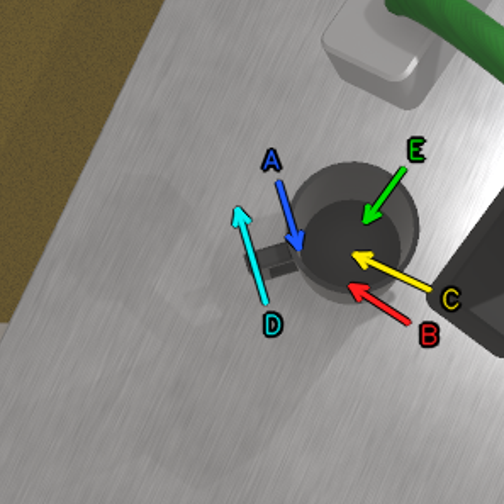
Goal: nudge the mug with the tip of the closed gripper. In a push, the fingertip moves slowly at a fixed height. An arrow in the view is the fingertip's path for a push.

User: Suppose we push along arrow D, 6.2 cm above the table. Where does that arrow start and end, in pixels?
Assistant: From (265, 302) to (237, 209)

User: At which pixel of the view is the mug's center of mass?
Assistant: (342, 244)

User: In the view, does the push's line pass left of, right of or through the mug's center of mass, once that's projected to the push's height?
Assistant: Left of it

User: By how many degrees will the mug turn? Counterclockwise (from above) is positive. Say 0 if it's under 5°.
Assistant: -38
